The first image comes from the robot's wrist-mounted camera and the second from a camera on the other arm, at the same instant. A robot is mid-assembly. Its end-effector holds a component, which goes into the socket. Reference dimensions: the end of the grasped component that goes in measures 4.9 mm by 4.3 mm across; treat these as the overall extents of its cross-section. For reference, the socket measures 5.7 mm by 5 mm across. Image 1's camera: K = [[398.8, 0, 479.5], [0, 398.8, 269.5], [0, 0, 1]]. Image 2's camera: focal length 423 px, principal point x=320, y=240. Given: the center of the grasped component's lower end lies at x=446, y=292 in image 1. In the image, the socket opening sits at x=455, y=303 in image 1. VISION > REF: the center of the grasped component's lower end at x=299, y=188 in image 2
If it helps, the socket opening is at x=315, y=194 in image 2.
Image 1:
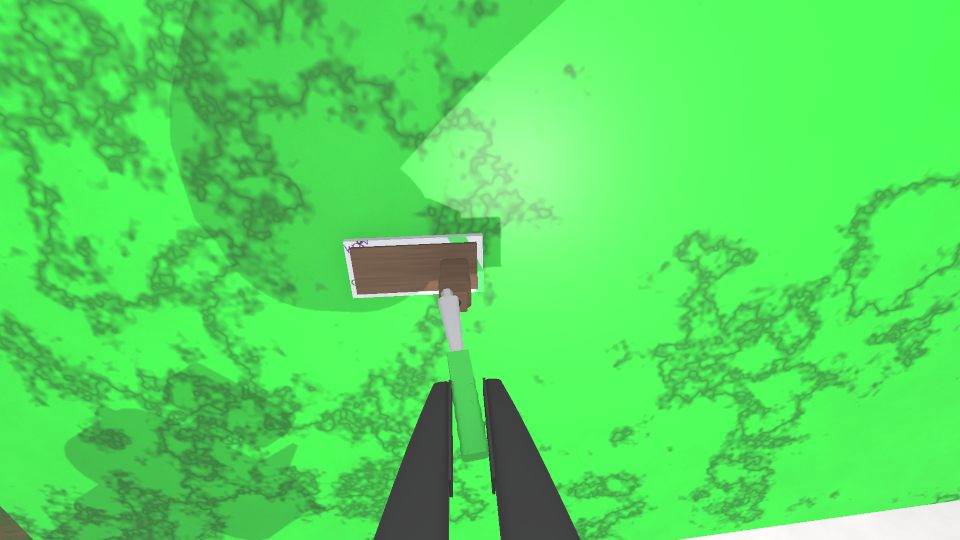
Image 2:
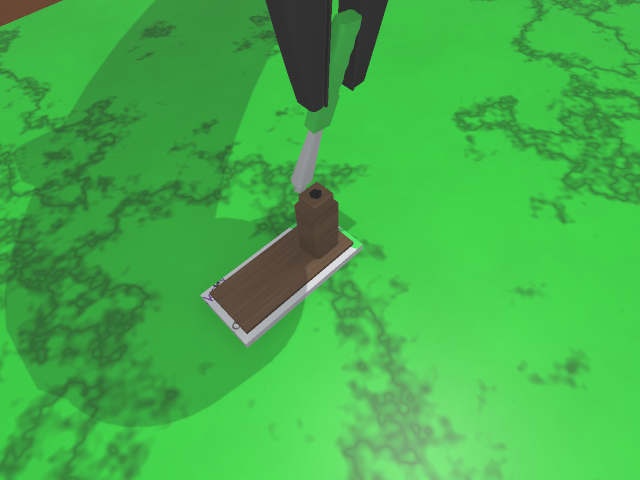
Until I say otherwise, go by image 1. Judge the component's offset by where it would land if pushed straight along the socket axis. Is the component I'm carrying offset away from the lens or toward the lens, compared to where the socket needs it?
It's offset toward the lens.

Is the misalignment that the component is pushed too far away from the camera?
No

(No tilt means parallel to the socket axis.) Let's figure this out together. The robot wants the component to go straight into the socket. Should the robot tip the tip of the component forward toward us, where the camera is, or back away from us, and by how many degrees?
Back away from us, 13.2 degrees.

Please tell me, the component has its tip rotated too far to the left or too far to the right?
Too far to the left.

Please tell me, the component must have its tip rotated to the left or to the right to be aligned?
To the right.
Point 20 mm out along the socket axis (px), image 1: x=455, y=328
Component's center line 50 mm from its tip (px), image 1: x=464, y=390
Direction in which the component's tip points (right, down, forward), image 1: [-0.18, -0.61, 0.77]
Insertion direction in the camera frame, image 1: [-0.06, -0.42, 0.90]
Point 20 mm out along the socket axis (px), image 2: x=313, y=156
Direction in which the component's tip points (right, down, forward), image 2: [-0.21, 0.50, 0.84]
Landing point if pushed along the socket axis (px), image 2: x=299, y=190
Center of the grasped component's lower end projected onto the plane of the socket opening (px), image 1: x=446, y=291
